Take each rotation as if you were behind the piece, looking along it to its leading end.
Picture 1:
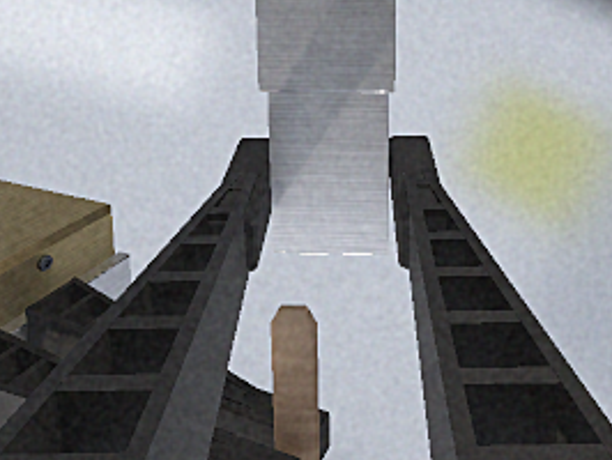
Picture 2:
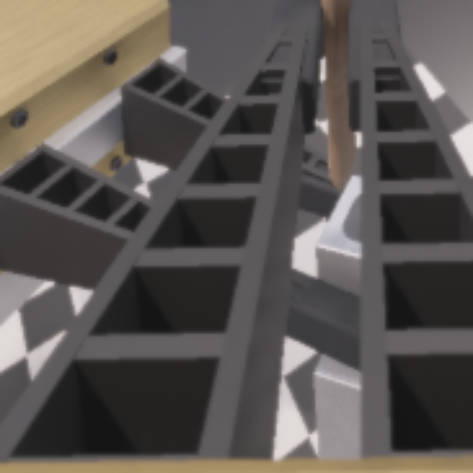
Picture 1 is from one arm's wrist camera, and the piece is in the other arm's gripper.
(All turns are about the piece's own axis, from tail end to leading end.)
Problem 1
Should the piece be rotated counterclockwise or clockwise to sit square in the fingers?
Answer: Counterclockwise
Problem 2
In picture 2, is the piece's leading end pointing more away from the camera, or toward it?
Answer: Away
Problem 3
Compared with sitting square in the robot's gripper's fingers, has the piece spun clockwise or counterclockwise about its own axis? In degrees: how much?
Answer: 20.0° clockwise
